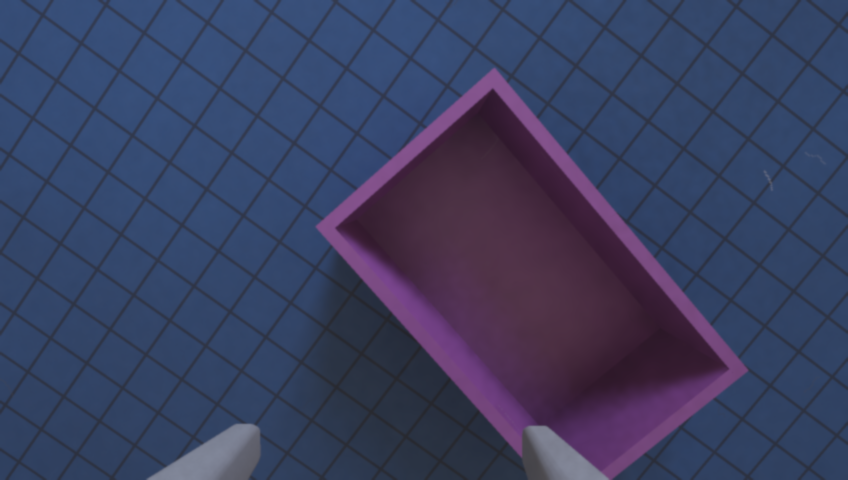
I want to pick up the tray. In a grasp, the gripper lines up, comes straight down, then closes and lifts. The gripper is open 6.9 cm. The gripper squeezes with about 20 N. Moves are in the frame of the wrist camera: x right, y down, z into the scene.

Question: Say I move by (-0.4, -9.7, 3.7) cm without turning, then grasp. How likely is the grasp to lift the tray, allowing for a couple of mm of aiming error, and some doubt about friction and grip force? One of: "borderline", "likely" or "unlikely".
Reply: unlikely

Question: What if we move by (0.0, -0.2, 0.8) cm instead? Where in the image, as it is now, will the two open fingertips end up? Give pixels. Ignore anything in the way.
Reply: (270, 421) and (516, 423)

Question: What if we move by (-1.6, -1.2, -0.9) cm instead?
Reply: (184, 409) and (464, 411)
